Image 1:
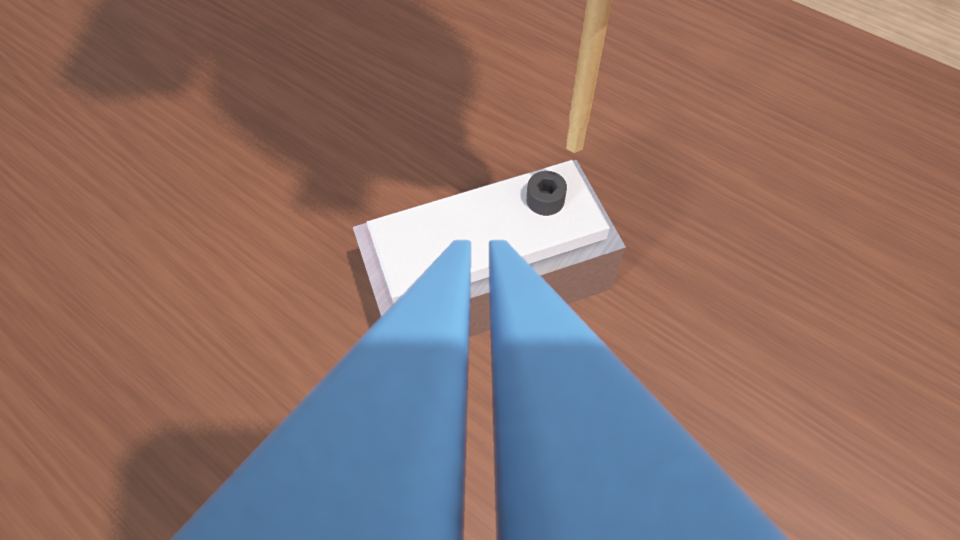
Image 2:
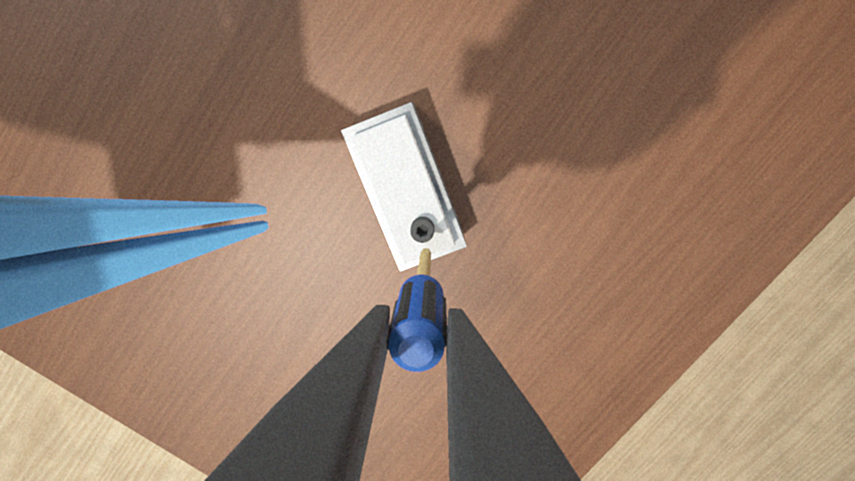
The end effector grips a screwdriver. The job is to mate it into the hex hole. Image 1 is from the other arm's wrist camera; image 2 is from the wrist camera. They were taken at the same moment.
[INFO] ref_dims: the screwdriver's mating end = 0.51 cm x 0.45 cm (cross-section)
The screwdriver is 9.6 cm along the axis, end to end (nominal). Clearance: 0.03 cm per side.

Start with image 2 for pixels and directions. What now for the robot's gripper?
Twist the screwdriver 24 degrees counterclockwise, as seen from its back end. Move the screwdriver 2 mm left and 6 mm up in the image. Then slide it straight in.

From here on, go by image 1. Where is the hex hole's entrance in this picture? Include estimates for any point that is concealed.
[547, 185]

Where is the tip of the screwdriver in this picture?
[574, 146]

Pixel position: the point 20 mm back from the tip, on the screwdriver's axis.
[583, 92]

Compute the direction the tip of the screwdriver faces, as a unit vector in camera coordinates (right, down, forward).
[0.01, 0.50, 0.87]

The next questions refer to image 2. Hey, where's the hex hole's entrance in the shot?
[422, 231]

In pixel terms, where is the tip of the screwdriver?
[425, 252]

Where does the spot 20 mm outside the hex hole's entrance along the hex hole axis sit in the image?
[420, 241]

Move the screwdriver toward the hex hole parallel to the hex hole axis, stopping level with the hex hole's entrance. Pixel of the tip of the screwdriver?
[426, 244]

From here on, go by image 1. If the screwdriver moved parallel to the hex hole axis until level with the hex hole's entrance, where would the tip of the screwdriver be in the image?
[568, 179]
